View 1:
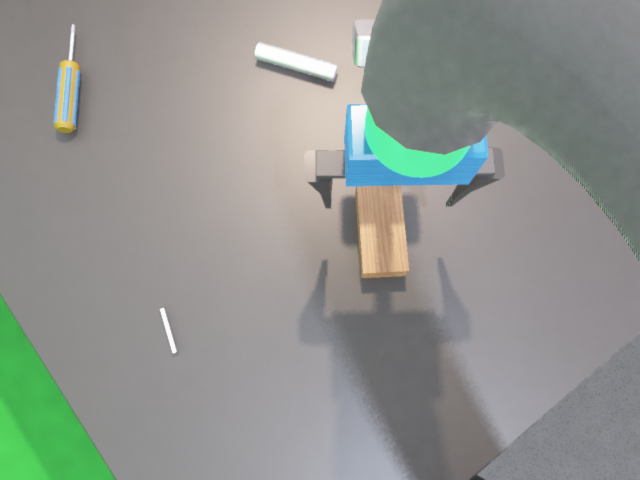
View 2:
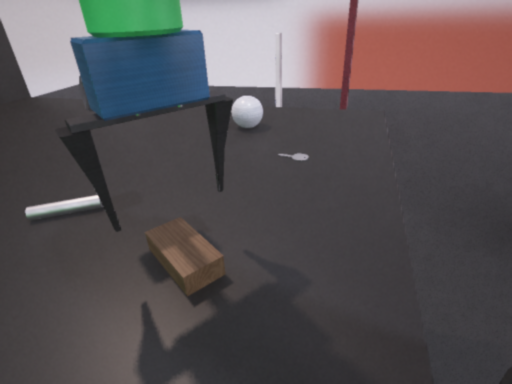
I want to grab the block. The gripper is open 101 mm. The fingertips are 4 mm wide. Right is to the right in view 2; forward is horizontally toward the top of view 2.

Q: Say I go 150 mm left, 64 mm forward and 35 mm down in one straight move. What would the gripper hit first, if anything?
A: Nothing
